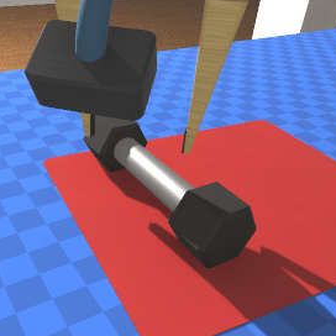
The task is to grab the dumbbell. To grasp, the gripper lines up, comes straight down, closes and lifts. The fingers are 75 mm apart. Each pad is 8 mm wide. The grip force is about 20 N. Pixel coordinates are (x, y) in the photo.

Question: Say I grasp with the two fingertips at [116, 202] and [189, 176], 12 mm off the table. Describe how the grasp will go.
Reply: It's held firmly, and lifts cleanly.
